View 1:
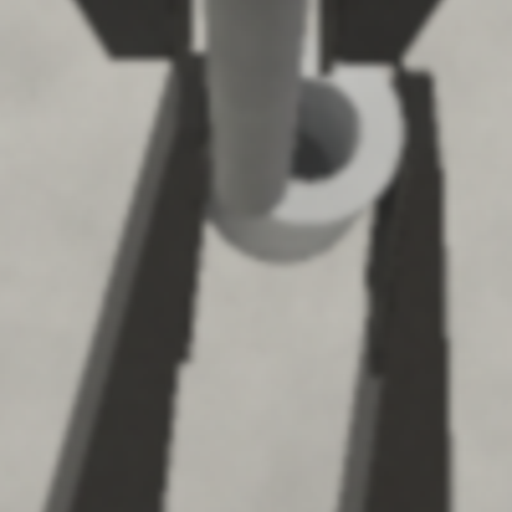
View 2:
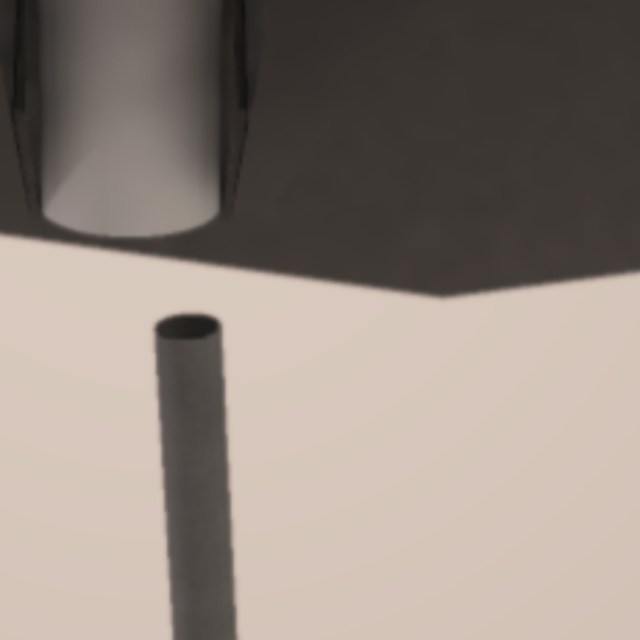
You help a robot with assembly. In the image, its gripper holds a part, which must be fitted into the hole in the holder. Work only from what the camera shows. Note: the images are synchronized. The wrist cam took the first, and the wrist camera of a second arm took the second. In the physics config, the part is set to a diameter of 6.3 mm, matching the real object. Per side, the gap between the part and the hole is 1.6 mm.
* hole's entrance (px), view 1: [309, 130]
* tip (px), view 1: [252, 181]
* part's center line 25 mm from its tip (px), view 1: [253, 138]
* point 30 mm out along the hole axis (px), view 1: [339, 72]
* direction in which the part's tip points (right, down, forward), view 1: [-0.02, 0.25, 0.97]
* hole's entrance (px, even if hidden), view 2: [130, 204]
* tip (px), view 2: [187, 326]
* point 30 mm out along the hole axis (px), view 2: [130, 488]
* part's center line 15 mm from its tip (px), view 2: [195, 473]
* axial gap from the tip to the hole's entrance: 9.6 mm
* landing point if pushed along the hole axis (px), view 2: [188, 228]
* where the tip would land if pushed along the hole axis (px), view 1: [245, 196]
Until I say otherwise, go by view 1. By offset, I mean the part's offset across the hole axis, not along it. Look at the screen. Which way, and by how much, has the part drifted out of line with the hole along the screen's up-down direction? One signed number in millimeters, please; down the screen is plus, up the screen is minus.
+6.0 mm
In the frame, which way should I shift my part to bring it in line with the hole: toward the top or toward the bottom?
top
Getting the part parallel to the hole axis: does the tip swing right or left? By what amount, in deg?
left, 3°
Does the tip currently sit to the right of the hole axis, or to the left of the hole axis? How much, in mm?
left, 5.7 mm
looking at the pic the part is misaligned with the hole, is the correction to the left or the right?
to the right
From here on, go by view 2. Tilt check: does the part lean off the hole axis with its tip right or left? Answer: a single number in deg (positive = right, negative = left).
-3
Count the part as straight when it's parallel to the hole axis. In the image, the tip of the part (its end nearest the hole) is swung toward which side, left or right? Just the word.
left
